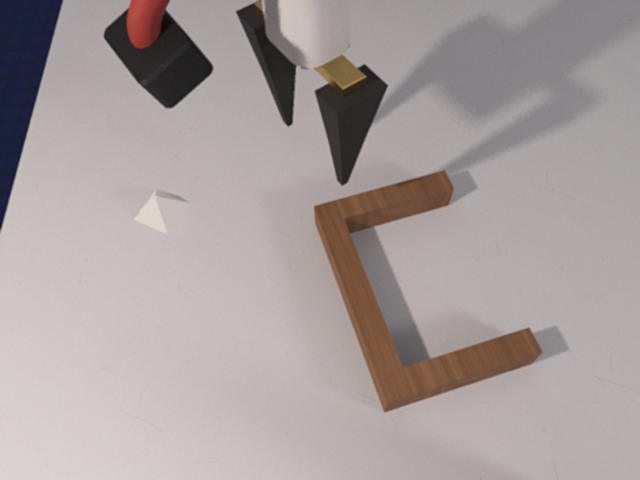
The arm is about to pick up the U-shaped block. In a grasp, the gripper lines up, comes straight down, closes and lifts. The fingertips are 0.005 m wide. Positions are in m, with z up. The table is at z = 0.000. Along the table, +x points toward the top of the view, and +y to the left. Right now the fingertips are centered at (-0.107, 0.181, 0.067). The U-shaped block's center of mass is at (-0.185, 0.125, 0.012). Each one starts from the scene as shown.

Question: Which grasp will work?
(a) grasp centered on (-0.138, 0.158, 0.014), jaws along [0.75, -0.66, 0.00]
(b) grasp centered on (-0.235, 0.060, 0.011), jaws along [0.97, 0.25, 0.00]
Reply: (b)

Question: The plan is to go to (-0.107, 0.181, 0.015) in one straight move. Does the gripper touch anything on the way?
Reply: Yes.

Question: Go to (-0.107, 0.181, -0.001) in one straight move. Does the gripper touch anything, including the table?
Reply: Yes
